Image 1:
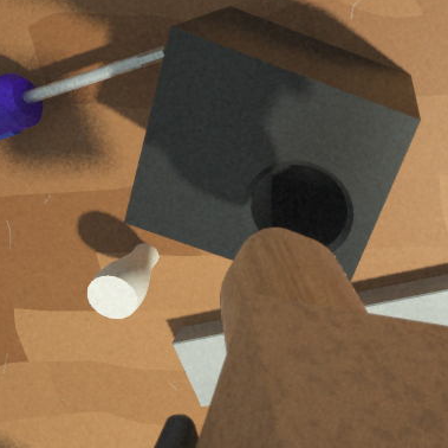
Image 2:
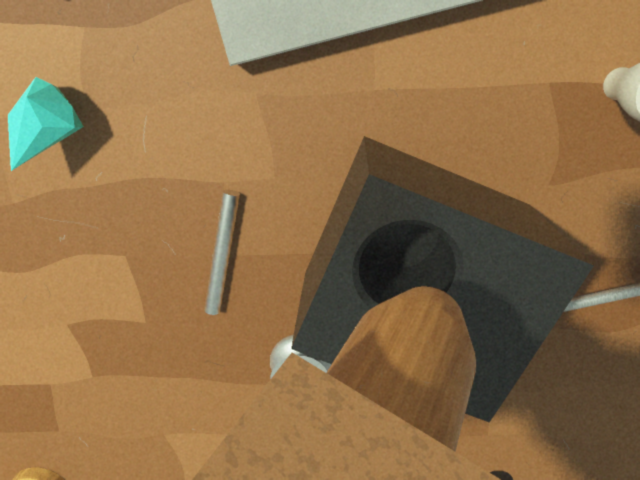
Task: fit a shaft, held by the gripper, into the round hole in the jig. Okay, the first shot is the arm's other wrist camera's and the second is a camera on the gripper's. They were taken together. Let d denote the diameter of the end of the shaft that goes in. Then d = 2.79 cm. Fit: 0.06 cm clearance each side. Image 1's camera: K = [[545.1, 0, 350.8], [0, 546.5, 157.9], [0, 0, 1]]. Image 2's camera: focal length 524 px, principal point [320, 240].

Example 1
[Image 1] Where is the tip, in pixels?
[272, 259]

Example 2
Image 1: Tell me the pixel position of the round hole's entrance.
[297, 213]

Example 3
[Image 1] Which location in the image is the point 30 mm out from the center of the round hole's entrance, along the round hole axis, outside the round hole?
[279, 267]

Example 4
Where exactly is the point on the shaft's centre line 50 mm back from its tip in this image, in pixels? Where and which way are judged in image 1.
[318, 393]

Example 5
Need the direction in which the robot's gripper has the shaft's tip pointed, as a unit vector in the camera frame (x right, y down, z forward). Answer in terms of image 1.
[-0.29, -0.28, 0.92]

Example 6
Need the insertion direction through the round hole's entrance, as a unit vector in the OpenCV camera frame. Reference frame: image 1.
[0.06, -0.35, 0.93]

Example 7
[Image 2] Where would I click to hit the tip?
[428, 316]

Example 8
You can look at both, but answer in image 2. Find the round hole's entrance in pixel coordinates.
[407, 272]

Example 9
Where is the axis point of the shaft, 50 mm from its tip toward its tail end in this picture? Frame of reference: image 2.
[364, 464]

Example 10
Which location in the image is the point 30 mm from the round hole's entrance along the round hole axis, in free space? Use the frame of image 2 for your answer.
[419, 323]

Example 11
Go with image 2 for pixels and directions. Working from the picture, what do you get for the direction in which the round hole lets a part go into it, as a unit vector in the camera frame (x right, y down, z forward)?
[0.05, -0.37, 0.93]

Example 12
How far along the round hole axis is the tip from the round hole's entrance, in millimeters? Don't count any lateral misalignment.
26.3 mm

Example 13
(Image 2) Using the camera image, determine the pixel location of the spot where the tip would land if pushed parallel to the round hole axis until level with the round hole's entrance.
[416, 272]

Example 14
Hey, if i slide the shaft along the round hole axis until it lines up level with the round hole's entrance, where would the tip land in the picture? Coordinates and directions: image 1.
[289, 212]

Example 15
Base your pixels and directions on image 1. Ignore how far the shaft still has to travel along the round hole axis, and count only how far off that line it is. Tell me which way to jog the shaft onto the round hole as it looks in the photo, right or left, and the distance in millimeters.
Right, 2.5 millimeters

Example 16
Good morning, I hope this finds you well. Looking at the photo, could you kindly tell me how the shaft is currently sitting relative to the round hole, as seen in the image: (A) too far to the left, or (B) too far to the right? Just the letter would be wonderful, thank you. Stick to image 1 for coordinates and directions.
A

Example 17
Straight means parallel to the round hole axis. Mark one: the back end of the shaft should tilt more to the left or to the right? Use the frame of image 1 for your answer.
left

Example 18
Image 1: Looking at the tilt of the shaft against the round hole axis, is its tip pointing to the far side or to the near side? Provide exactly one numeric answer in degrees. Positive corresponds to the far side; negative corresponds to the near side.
+10.4

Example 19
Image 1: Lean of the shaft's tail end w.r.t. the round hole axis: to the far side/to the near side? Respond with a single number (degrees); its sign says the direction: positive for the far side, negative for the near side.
-10.4
